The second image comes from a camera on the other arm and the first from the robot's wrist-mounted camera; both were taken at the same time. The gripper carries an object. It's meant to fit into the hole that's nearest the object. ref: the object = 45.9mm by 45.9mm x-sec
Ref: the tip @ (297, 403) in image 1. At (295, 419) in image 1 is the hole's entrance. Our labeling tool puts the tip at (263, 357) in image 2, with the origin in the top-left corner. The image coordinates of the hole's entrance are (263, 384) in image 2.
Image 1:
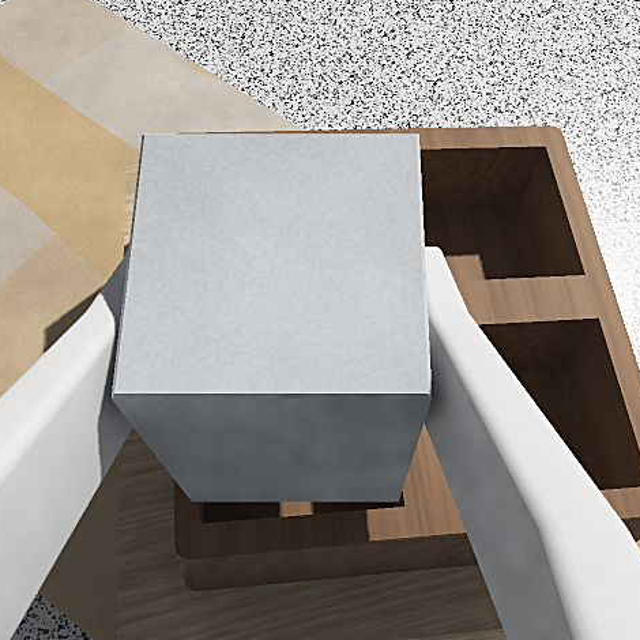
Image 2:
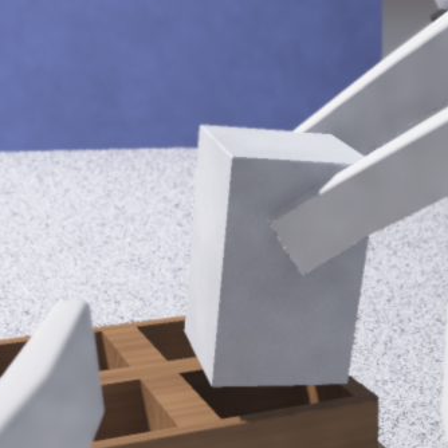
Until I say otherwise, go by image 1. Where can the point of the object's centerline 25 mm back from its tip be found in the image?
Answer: (292, 365)

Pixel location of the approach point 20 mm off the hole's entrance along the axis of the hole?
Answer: (299, 384)

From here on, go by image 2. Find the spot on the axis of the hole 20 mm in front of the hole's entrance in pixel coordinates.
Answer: (262, 329)

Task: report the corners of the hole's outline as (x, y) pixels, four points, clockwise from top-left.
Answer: (178, 373), (299, 354), (354, 396), (221, 419)

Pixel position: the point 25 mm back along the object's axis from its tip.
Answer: (270, 289)

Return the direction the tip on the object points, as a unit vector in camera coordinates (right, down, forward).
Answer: [-0.13, 0.91, 0.40]

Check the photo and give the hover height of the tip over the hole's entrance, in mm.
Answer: 9.7

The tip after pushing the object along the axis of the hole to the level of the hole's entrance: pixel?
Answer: (263, 384)

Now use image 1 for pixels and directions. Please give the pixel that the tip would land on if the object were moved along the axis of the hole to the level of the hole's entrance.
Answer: (295, 419)

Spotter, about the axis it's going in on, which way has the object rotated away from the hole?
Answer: Clockwise

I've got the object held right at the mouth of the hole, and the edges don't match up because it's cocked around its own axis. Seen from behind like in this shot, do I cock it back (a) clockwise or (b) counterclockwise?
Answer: b

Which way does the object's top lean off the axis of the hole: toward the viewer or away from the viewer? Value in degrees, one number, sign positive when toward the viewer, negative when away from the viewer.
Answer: +7

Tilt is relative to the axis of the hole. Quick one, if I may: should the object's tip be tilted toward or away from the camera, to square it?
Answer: Toward
